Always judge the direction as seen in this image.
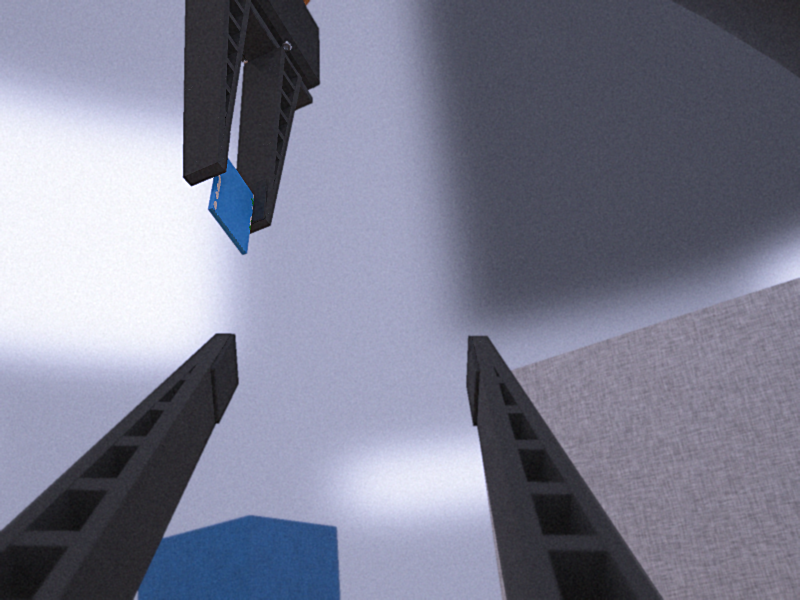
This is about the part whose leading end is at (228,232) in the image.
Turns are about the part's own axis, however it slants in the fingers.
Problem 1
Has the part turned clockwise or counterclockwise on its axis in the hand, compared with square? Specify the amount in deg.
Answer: Clockwise, 5°
